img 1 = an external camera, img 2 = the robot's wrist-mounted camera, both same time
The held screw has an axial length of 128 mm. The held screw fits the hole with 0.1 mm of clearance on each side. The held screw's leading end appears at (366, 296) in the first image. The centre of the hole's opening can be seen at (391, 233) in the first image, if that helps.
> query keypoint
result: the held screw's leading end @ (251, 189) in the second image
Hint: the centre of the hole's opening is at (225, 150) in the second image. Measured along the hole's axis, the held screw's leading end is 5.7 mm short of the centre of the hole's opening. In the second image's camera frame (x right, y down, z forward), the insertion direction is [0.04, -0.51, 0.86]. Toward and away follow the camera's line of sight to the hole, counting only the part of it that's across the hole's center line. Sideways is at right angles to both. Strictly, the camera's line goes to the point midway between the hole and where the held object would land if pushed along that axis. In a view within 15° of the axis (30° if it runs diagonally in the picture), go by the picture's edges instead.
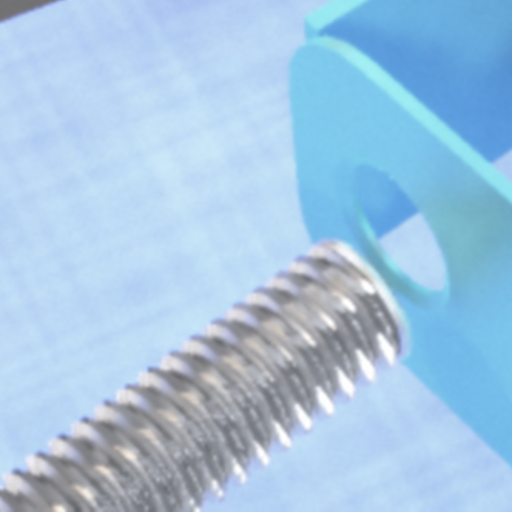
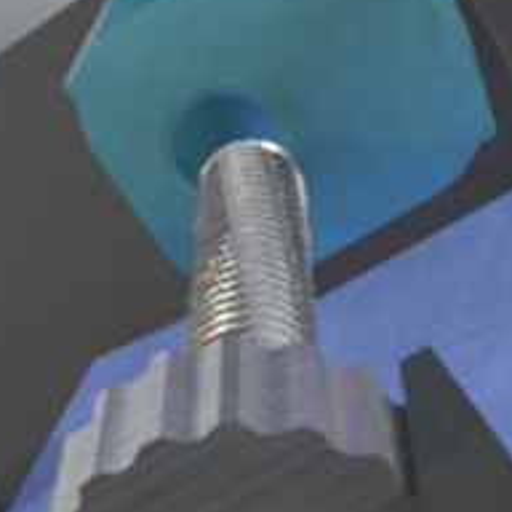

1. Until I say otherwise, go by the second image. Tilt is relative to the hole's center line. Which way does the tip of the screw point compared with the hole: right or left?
Left

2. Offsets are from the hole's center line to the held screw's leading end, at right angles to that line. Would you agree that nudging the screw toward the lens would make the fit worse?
No

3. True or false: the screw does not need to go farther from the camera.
True

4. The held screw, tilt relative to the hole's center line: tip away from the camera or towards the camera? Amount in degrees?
Away, 1°
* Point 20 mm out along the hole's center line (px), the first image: (271, 314)
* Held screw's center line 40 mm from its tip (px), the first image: (129, 476)
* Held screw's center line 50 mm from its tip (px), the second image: (251, 306)
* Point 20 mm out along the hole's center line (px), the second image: (218, 189)
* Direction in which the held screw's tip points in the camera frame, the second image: [0.00, -0.51, 0.86]
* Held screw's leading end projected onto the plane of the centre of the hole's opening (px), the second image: (252, 178)
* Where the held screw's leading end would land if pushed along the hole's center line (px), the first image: (399, 273)

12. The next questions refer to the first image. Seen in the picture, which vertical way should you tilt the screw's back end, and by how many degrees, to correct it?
Up, 3°
